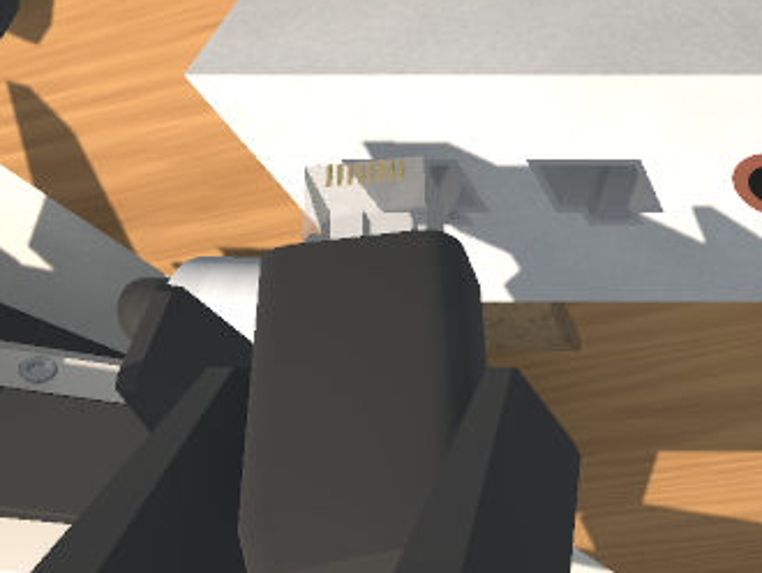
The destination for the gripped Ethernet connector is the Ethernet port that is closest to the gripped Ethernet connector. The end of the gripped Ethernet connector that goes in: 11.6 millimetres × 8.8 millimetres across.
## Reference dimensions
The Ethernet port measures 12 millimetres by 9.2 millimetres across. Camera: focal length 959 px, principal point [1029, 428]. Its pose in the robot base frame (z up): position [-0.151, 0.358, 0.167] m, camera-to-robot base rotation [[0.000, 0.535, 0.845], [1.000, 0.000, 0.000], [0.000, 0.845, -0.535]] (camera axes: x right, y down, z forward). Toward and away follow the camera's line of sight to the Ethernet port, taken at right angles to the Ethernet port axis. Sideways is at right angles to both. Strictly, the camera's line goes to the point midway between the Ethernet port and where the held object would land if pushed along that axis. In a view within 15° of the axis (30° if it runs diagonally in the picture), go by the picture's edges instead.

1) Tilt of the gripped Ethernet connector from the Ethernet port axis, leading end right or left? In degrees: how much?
14° left

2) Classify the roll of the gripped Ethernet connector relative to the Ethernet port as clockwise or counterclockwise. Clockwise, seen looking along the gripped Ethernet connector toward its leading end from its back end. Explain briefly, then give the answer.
Across its leading end, its midline runs from [318, 188] to [433, 177]
Matched to the Ethernet port, that would run from [322, 195] to [429, 170]
So it's rolled about 10° clockwise
=> clockwise

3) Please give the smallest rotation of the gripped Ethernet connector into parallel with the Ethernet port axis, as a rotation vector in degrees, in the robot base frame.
[20, 0, 0]

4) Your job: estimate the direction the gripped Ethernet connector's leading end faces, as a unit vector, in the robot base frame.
[0.01, -0.35, -0.94]

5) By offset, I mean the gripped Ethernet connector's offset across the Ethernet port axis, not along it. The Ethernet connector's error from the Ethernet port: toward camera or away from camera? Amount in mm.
Toward camera, 5.4 mm.

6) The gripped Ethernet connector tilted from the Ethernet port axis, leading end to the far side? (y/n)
yes

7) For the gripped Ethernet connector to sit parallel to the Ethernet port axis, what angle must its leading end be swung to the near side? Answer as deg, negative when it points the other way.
14

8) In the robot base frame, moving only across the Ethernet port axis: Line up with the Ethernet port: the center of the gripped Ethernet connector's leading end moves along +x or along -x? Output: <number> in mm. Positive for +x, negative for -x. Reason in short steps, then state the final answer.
Move right ≈ 3.8 mm, along [0.68, 0.73, 0.00]
Move to the far side ≈ 5.4 mm, along [0.73, -0.68, 0.00]
x: 3.8 × 0.68 + 5.4 × 0.73 = 6.5 mm
=> 6.5

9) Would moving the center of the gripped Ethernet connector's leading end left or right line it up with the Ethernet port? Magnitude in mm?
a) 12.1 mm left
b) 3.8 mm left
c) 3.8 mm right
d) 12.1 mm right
c

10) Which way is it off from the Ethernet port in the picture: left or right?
Left

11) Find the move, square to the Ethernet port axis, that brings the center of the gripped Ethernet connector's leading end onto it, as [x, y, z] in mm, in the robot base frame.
[6.6, -0.9, 0.0]

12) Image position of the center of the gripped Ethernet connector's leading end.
[376, 182]

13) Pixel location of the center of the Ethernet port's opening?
[418, 186]

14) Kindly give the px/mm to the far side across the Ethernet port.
4.9

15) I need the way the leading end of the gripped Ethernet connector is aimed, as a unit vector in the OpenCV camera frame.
[-0.35, -0.79, 0.51]

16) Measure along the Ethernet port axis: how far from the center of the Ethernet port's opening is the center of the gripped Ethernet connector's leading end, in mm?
6.3 mm

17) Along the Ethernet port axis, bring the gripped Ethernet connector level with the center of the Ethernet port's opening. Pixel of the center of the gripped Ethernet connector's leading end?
[395, 145]
